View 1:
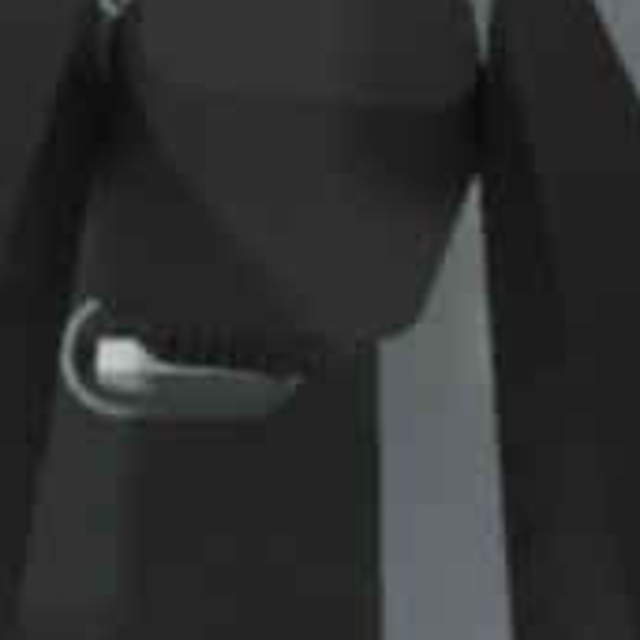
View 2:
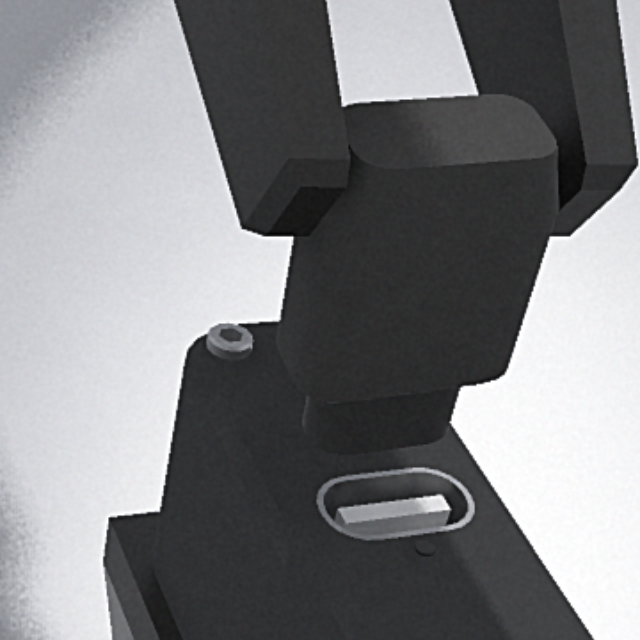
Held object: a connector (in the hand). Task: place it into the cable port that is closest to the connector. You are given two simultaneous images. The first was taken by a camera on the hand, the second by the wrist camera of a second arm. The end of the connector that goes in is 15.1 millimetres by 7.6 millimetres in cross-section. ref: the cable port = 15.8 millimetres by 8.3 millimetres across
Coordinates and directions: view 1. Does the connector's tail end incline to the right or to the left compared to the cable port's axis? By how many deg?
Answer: Right, 4 deg
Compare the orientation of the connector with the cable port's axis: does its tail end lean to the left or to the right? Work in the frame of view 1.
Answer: Right
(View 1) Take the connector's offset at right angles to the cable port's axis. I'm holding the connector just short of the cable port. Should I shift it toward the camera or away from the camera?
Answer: I should shift it away from the camera.
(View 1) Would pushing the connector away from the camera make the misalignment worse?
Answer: No
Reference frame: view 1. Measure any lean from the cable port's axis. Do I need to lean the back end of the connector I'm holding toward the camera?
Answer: Yes.
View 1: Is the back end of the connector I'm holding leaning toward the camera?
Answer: No.
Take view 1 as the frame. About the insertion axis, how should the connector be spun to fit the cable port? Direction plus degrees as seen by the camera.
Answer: CCW 2°
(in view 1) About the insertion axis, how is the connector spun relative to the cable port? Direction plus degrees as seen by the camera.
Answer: CW 2°
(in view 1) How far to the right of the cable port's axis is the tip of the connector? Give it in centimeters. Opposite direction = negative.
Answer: +0.39
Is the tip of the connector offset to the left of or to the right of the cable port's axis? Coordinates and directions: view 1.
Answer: Right
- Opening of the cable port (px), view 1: [183, 353]
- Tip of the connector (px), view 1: [241, 322]
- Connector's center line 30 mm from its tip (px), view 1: [301, 66]
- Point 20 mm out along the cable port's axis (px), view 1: [187, 225]
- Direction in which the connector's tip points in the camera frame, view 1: [-0.18, 0.58, 0.79]
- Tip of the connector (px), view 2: [375, 424]
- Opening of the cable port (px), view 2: [396, 503]
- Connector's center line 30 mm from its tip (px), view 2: [437, 168]
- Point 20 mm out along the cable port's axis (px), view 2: [444, 346]
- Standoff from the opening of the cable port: 0.95 cm
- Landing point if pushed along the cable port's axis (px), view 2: [356, 495]
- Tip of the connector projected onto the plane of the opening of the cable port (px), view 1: [237, 378]
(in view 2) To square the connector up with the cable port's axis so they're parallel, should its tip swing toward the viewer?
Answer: Yes
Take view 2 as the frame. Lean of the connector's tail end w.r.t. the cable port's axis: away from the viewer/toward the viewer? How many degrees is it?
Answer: Toward, 6 deg
